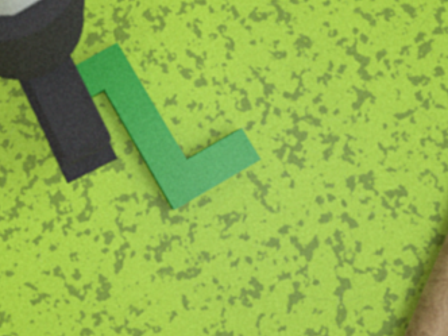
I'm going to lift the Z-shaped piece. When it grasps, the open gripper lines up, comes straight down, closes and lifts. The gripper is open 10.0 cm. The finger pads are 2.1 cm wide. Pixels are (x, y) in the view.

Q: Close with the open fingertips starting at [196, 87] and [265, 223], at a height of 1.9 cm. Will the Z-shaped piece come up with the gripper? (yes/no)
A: no
